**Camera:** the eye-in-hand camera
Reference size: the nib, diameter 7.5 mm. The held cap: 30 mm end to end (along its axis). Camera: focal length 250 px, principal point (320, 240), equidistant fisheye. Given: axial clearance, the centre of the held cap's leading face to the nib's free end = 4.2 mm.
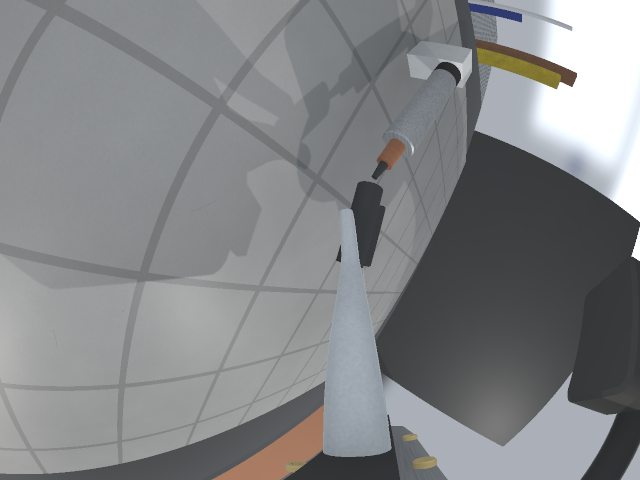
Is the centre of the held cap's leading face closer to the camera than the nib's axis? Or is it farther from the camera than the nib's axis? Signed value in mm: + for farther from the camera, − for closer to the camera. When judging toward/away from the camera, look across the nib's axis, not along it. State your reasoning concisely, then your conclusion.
Leading end at (370, 186), nib at (374, 177)
Gap along the axis ≈ 4.2 mm
Pushed straight on, it lands at (376, 178)
Its miss has a component of 0.4 px closer to the camera
Scale that way ≈ 1.21 px/mm
Offset = 0.4 / 1.21 = 0.3 mm
=> -0.3

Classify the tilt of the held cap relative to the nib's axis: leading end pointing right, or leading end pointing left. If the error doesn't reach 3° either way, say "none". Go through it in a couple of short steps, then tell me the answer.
Leading end at (370, 186)
10 mm back along its center line: (363, 211)
If it were straight, that would be at (355, 207)
The difference has a component of 9.3 px right
At about 2.77 px/mm, that's 9.3 / 2.77 = 3.4 mm
Its tail end leans asin(3.4 / 10) = 20° that way, so its leading end points left
=> Left

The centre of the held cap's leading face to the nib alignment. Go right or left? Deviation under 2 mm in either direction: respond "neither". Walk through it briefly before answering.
Leading end at (370, 186), nib at (374, 177)
Gap along the axis ≈ 4.2 mm
Pushed straight on, it lands at (376, 178)
Its miss has a component of 2.2 px right
Scale that way ≈ 2.64 px/mm
Offset = 2.2 / 2.64 = 0.8 mm
=> neither
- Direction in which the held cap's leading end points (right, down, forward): [0.28, -0.95, 0.11]
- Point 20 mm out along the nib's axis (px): (344, 218)
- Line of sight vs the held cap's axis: 69°
